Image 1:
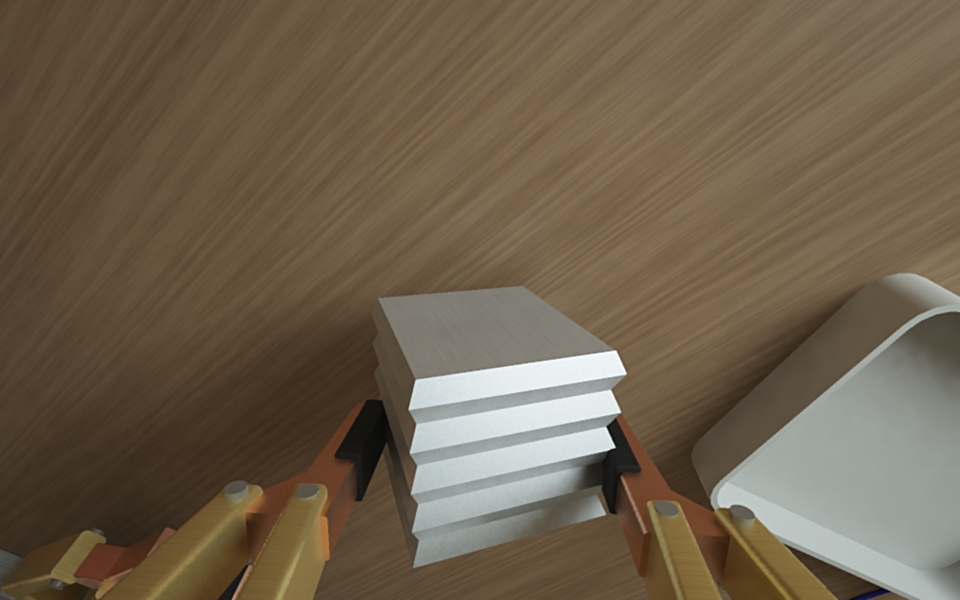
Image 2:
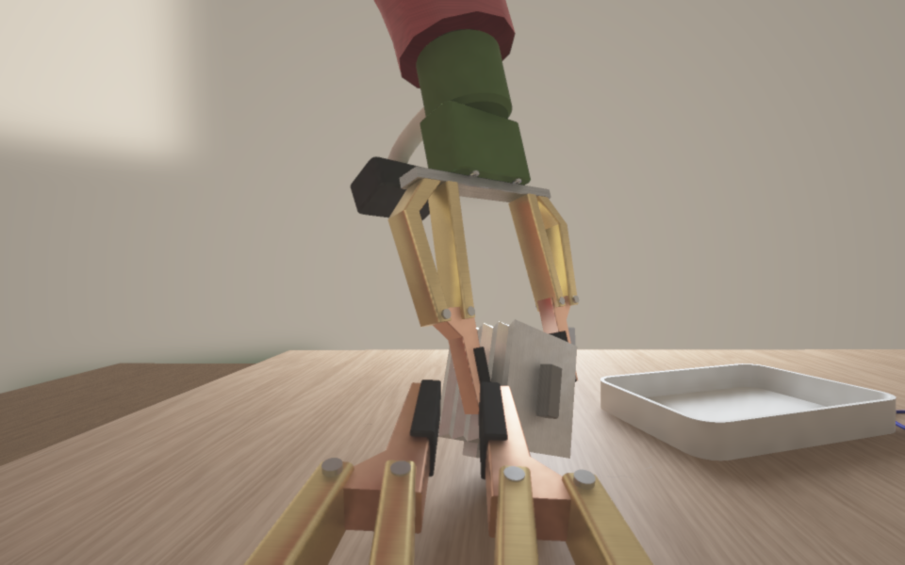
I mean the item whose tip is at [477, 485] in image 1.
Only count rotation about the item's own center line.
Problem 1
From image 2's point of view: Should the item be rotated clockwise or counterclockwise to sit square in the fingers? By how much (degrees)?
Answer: 21.9 deg counterclockwise

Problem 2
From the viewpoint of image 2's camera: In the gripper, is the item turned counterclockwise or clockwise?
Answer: clockwise

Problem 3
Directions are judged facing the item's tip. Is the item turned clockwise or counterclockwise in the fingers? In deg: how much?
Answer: 21.9 deg clockwise
